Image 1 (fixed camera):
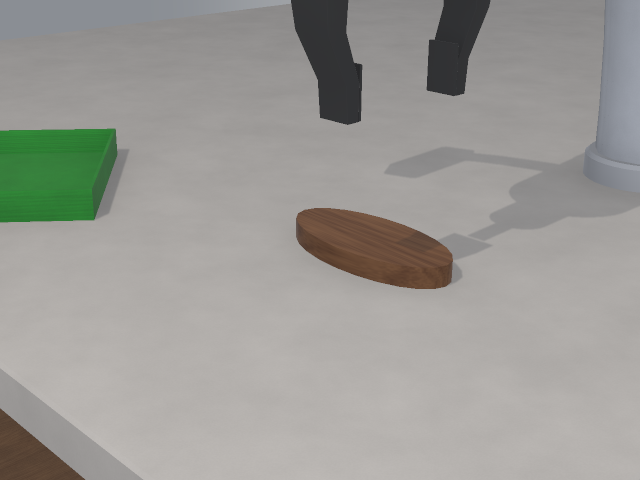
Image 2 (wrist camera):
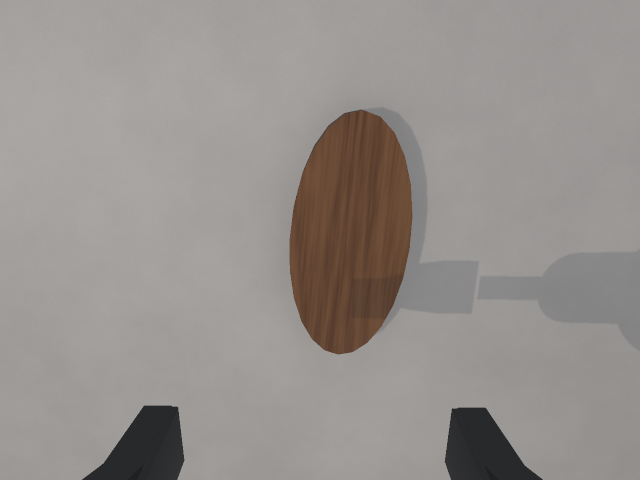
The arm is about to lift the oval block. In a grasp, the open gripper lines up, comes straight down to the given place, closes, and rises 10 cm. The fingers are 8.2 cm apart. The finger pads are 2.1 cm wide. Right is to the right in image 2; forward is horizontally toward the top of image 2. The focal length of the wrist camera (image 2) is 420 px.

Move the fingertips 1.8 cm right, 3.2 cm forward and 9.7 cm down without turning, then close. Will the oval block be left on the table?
No

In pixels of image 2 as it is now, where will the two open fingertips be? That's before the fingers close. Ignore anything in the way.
(271, 236) and (434, 237)

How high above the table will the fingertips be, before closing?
1.0 cm

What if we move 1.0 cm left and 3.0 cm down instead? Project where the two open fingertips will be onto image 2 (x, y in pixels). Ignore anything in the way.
(178, 373) and (397, 374)

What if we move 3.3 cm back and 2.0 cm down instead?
(207, 462) and (423, 463)
